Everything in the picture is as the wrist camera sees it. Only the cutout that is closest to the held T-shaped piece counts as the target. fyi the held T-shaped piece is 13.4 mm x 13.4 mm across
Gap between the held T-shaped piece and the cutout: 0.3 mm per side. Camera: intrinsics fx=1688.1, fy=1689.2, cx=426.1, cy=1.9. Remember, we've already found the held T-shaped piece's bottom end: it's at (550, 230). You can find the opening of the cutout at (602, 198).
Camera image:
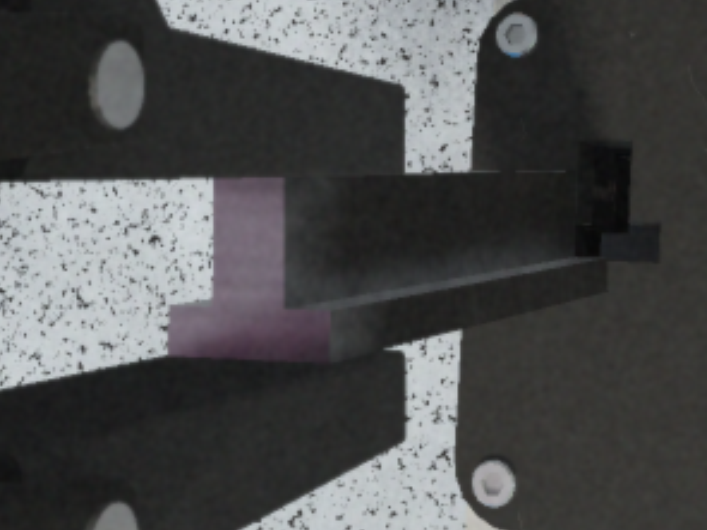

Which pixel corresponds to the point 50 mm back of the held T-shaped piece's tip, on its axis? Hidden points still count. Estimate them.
(370, 252)

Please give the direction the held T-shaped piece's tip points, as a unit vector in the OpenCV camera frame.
[0.38, 0.09, 0.92]

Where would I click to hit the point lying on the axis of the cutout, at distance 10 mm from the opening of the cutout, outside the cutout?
(578, 191)

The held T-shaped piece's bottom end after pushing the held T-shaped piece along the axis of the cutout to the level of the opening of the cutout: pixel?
(575, 235)

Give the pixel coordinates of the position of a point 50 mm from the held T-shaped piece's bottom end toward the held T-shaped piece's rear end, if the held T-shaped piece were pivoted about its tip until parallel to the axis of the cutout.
(377, 191)

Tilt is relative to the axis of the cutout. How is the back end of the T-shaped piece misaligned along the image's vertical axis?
Tilted down

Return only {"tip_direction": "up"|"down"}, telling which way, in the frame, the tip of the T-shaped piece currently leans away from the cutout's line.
{"tip_direction": "up"}

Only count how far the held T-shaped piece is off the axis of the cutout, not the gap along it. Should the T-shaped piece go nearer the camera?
Yes

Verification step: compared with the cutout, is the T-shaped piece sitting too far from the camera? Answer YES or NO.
YES
